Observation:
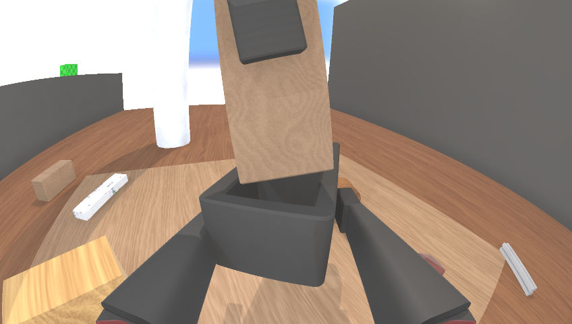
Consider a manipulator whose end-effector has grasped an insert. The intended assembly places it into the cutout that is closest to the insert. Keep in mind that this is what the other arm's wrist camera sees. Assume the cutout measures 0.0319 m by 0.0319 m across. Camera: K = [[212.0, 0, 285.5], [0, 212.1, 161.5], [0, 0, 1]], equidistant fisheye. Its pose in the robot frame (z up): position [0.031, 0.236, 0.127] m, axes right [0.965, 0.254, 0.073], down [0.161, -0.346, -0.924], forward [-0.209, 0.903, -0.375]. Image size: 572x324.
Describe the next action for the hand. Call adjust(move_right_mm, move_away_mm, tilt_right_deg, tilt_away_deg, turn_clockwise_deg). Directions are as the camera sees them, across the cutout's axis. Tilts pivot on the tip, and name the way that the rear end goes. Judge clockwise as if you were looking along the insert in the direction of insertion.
adjust(-1.7, 1.4, 6, -1, 22)

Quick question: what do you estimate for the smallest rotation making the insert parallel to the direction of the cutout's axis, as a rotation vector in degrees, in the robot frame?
[-1, 7, 0]

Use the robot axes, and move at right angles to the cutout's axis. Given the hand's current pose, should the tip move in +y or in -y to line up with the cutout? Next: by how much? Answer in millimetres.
+y, 0.8 mm

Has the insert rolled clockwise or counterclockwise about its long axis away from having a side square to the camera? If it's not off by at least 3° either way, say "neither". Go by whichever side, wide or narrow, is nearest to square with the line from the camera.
counterclockwise

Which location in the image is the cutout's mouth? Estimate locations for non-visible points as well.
(278, 179)

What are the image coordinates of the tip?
(282, 163)

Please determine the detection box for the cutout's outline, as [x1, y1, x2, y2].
[223, 162, 322, 204]

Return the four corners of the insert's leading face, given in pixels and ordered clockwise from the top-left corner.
(246, 157), (310, 148), (331, 170), (242, 184)

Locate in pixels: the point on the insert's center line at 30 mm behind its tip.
(272, 82)

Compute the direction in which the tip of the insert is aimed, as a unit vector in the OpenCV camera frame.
[0.12, 0.94, 0.32]

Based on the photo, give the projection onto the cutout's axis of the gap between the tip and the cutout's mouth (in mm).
7.5 mm

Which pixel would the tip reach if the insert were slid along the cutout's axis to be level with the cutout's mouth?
(282, 181)

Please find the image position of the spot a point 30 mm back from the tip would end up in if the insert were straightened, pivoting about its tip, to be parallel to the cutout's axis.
(281, 82)

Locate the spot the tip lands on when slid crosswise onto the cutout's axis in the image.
(278, 161)
